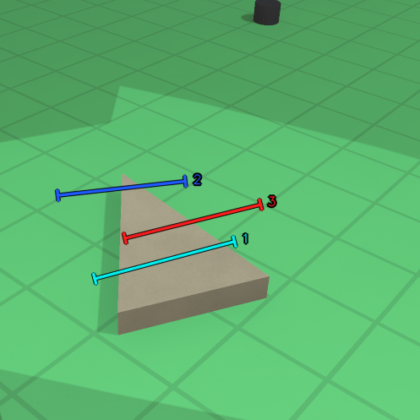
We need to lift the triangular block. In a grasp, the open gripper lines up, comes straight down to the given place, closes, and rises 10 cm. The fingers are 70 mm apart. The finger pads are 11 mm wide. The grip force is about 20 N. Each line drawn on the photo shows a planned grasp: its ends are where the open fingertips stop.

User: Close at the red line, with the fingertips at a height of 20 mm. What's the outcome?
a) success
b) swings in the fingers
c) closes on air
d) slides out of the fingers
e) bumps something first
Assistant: c
